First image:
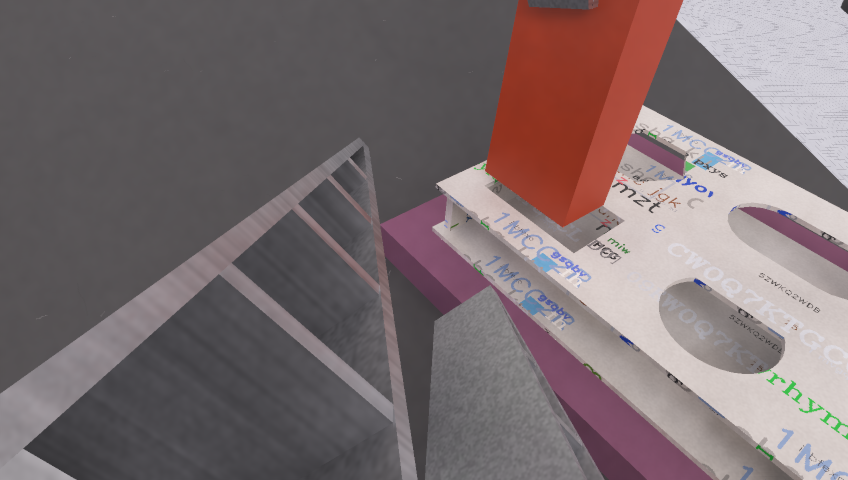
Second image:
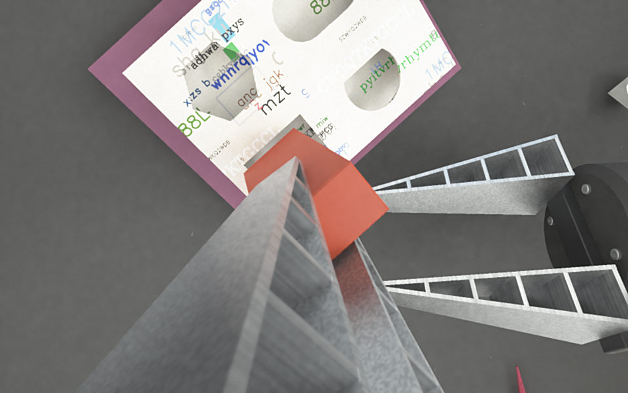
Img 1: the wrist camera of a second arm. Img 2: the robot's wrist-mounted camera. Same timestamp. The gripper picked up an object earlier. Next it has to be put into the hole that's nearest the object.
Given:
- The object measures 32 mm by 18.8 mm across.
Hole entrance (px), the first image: [552, 202]
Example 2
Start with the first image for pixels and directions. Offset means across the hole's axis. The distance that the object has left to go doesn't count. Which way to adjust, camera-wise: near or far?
Near.
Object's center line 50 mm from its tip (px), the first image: [589, 25]
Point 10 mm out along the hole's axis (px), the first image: [560, 176]
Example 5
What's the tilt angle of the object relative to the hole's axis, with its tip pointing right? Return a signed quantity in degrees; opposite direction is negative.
-1
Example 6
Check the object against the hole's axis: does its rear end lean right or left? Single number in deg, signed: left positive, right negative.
-1
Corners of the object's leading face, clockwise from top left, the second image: [244, 173], [293, 129], [316, 156], [269, 198]
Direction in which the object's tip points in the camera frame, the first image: [-0.09, 0.74, 0.67]
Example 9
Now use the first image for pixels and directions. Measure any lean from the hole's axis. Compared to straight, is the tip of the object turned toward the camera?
Yes
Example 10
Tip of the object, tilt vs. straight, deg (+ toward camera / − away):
3°
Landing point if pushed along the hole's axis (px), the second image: [280, 163]
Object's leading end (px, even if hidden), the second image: [281, 164]
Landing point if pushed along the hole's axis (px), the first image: [541, 194]
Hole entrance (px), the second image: [287, 156]
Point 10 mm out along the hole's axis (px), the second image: [291, 161]
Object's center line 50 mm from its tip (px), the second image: [301, 191]
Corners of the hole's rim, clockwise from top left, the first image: [484, 185], [535, 160], [624, 220], [573, 253]
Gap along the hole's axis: 0.23 cm
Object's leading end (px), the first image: [542, 189]
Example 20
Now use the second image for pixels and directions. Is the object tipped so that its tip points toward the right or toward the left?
Its tip points toward the right.
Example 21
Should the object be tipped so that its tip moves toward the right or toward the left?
Its tip should move toward the left.
